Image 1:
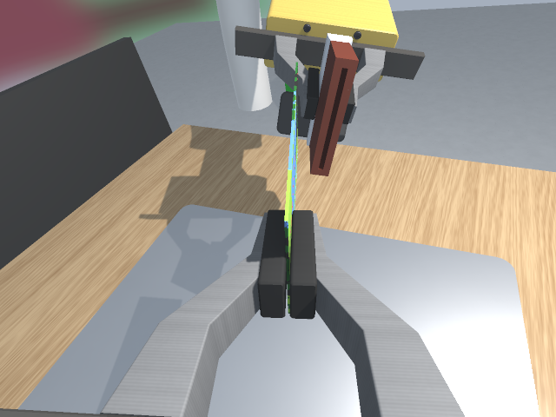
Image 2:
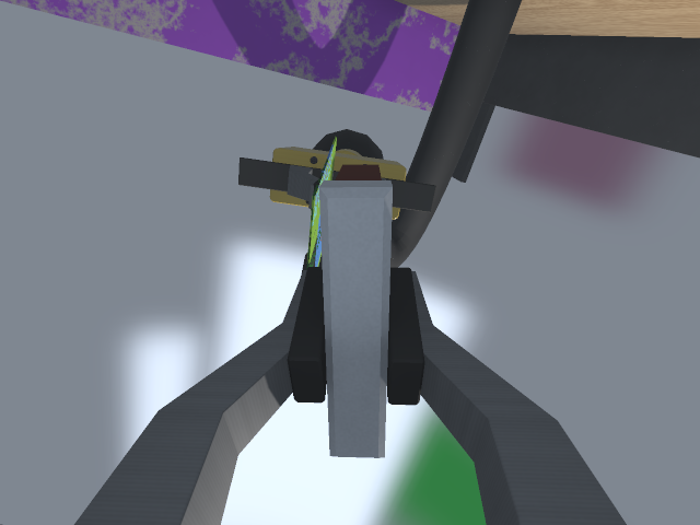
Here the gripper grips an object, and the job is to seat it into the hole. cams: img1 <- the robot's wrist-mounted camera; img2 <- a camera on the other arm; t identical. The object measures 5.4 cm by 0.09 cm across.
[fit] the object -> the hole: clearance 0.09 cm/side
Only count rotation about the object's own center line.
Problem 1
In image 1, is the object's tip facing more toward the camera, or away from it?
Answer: Away
